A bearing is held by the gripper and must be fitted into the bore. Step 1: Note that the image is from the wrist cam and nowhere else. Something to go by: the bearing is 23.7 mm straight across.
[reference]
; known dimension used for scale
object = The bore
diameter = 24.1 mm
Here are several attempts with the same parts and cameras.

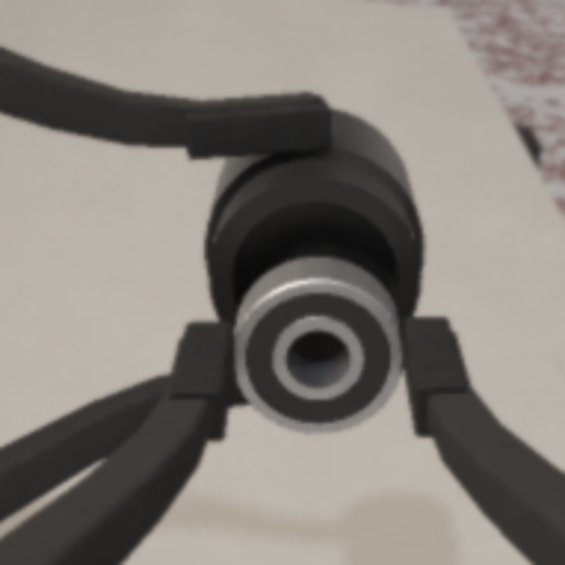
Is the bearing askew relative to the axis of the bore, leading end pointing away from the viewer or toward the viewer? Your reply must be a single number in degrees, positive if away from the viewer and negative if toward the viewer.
0
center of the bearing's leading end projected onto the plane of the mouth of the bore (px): [317, 329]

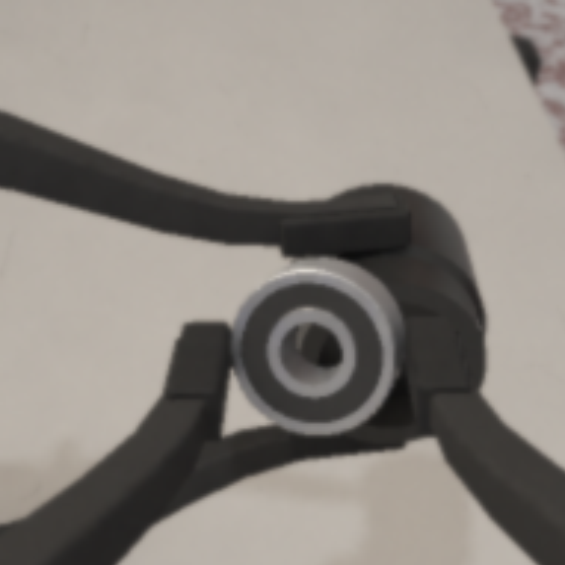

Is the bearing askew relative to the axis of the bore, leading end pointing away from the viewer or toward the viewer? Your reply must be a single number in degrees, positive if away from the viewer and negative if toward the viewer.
17
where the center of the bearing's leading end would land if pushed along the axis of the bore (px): [323, 291]

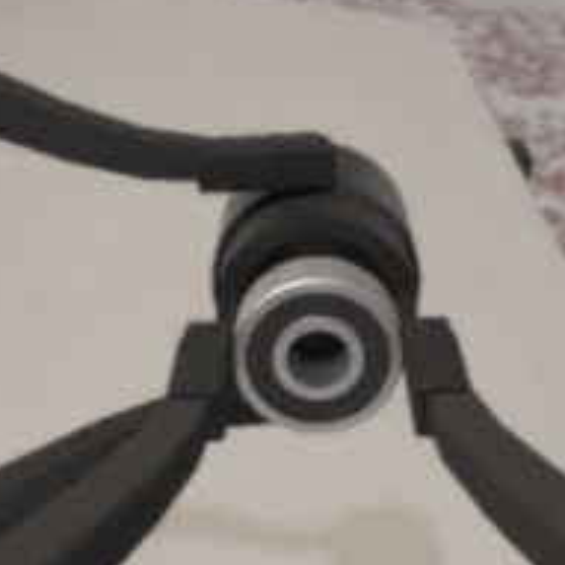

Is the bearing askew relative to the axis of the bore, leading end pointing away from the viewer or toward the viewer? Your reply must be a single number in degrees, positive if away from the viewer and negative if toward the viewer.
0
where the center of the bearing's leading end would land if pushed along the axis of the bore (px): [317, 311]

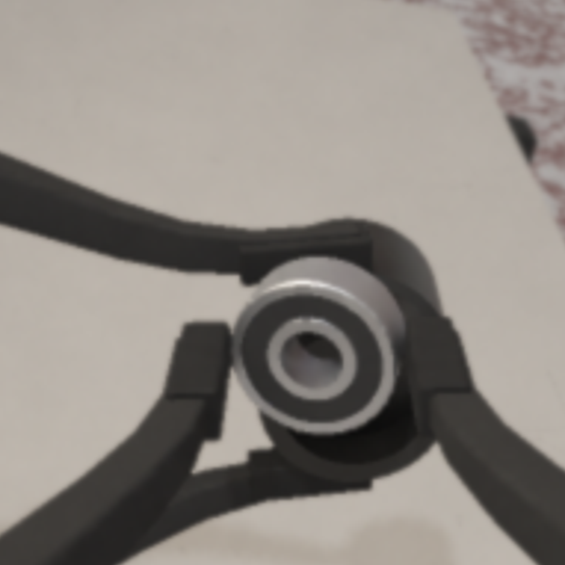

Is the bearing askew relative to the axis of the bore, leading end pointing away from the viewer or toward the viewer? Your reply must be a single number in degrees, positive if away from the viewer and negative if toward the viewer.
0
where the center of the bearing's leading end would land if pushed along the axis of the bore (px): [324, 308]

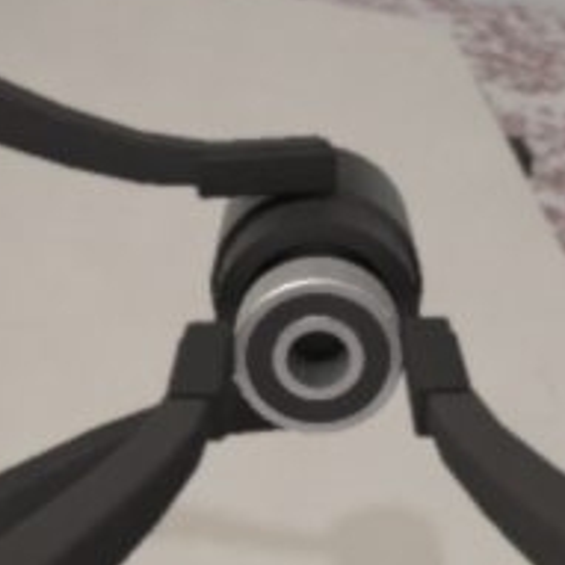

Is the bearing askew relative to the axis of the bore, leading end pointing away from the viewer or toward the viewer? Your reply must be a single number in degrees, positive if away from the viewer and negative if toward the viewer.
0
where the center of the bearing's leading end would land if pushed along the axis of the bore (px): [317, 318]

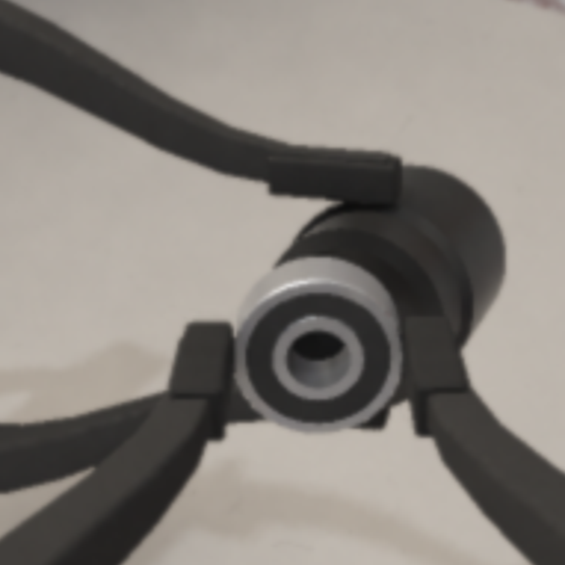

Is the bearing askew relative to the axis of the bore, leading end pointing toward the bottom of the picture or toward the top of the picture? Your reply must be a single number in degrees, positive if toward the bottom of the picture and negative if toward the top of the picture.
-2
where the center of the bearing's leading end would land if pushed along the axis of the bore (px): [352, 298]

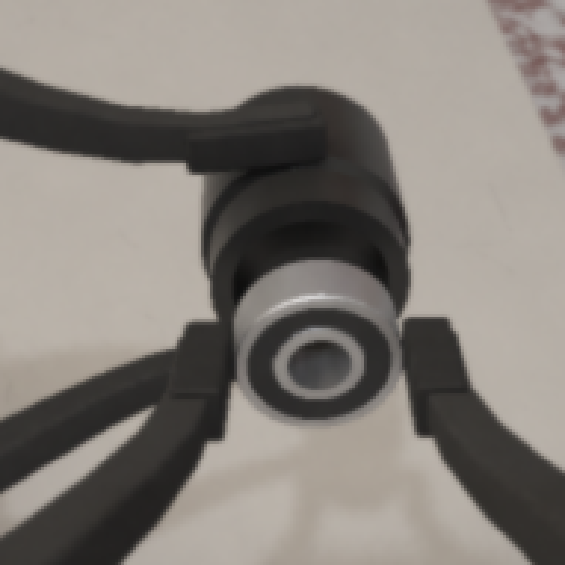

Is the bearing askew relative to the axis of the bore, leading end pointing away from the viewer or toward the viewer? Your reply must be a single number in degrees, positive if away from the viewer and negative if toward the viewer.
0
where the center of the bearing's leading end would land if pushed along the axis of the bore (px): [310, 286]

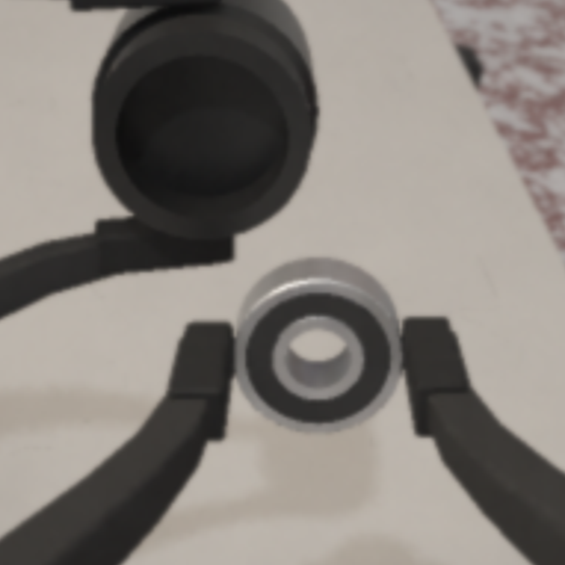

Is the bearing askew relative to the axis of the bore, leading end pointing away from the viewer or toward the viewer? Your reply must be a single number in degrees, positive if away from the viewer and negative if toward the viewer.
4
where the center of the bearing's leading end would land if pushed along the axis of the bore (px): [315, 309]
